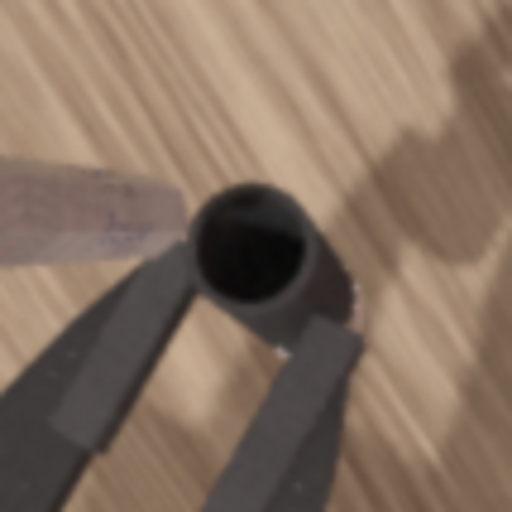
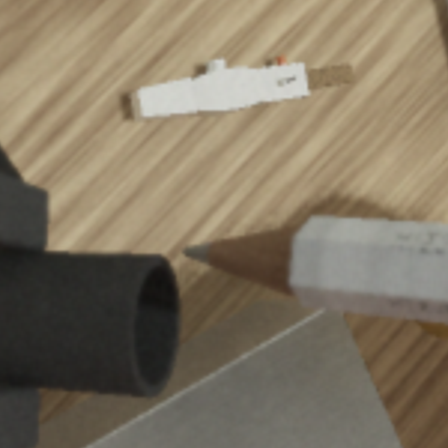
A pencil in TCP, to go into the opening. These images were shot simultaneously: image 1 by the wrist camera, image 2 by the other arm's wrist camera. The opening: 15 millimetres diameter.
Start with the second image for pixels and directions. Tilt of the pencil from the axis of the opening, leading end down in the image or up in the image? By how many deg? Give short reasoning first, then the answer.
Leading end at [184, 251]
20 mm back along its center line: [342, 264]
If it were straight, that would be at [351, 255]
The difference has a component of 10.9 px down in the image
At about 8.95 px/mm, that's 10.9 / 8.95 = 1.2 mm
Its back end leans asin(1.2 / 20) = 3° that way, so its leading end points up in the image
So: up, 3 deg

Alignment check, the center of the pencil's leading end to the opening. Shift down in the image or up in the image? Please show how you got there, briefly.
Leading end at [184, 251], opening at [156, 326]
Gap along the axis ≈ 3.4 mm
Pushed straight in, it lands at [158, 250]
Its miss has a component of 75.3 px up in the image
Scale that way ≈ 8.07 px/mm
Offset = 75.3 / 8.07 = 9.3 mm
So: down

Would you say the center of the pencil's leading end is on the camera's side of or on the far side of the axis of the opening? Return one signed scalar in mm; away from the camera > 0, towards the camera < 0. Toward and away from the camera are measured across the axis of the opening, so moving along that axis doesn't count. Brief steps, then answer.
The second image: leading end at [184, 251], opening at [156, 326]
The first image: leading end at [182, 217], opening at [249, 248]
Let g be the gap along the axis, d the offset away from the second image's camera, and s the offset downward in the second image
s ≈ -9.3 mm
In the second image it looks 2.9 mm out along the axis: 0.94 g + 0.35 d + 0.01 s = 2.9
In the first image it looks 3.5 mm across the axis (down is positive): -0.95 d - 0.33 s = 3.5
Solving: g = 3.4 mm, d = -0.5 mm
So: -0.5

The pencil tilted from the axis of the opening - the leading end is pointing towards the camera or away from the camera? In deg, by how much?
away, 10 deg
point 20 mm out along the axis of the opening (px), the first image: [220, 219]
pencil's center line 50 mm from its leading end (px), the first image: [64, 213]
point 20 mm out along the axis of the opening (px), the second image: [318, 335]
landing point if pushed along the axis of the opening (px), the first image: [187, 222]

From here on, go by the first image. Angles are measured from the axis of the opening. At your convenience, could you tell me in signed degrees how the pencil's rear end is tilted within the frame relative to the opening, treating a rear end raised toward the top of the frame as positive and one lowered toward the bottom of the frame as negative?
-11°

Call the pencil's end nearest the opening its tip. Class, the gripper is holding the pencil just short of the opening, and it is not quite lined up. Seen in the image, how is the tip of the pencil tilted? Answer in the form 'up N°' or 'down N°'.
up 11°
